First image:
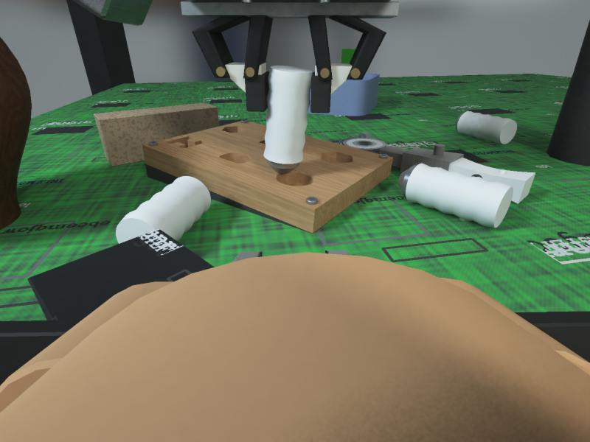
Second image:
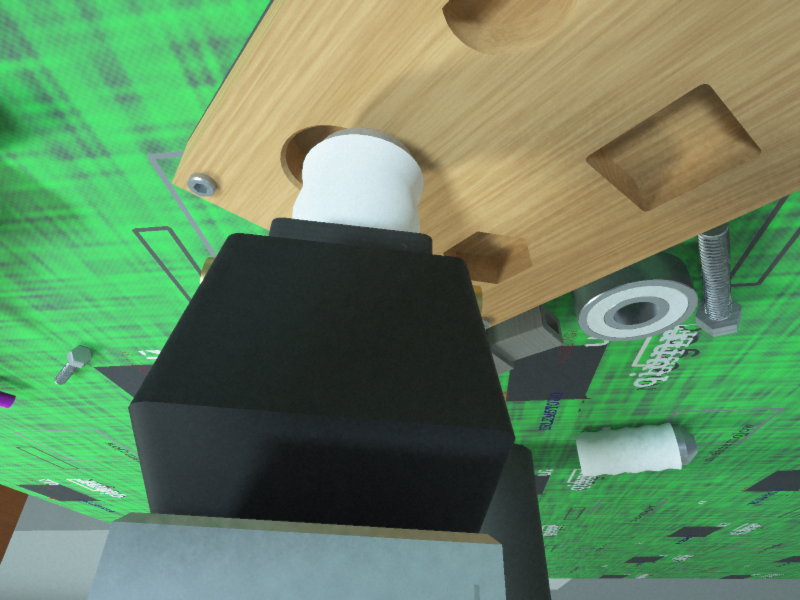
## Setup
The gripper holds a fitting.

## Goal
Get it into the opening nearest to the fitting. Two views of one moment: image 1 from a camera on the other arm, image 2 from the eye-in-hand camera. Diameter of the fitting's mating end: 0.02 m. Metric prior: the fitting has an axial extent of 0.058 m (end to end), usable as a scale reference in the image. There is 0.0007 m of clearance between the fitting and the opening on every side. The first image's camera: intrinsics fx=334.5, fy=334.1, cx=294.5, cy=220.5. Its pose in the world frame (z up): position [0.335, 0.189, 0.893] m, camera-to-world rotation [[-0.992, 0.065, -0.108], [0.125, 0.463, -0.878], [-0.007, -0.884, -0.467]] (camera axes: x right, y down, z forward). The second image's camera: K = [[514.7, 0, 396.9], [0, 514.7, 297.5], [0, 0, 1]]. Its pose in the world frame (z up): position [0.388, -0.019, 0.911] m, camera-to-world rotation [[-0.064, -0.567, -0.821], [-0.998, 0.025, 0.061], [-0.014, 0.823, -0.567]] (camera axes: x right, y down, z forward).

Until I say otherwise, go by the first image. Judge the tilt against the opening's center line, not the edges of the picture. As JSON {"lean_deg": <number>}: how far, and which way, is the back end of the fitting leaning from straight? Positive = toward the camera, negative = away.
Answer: {"lean_deg": 2}
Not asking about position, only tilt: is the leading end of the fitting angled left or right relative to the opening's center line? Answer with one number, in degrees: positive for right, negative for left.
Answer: -3
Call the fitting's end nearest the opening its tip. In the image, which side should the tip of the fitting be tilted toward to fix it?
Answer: Right
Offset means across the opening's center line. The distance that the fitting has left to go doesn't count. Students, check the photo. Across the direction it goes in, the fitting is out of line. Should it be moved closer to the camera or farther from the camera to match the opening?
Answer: Closer
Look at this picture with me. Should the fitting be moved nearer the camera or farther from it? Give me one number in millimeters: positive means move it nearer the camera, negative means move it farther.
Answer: +8 mm
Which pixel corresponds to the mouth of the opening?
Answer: (295, 178)
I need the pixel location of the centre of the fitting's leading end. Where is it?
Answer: (282, 170)
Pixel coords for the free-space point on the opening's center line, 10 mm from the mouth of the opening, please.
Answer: (296, 162)
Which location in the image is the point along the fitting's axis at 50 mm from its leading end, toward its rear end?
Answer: (289, 85)
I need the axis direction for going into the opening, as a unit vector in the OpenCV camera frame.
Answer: [-0.05, 0.86, 0.50]
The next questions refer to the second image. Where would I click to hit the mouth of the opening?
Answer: (333, 167)
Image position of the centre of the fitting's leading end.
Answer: (368, 144)
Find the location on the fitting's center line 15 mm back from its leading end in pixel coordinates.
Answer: (360, 201)
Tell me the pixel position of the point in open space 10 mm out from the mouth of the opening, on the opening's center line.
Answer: (327, 201)
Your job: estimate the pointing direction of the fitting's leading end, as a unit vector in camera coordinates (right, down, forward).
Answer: [0.09, -0.88, 0.47]
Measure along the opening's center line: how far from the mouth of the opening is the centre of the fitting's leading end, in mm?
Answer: 1 mm
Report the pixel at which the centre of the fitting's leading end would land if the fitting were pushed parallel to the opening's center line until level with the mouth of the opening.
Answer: (369, 141)
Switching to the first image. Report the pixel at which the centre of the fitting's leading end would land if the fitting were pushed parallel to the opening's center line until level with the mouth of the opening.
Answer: (282, 172)
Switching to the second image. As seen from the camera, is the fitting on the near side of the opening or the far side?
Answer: near
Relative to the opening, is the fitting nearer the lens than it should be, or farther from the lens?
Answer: Nearer
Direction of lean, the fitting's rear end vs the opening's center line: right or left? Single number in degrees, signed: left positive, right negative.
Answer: 1
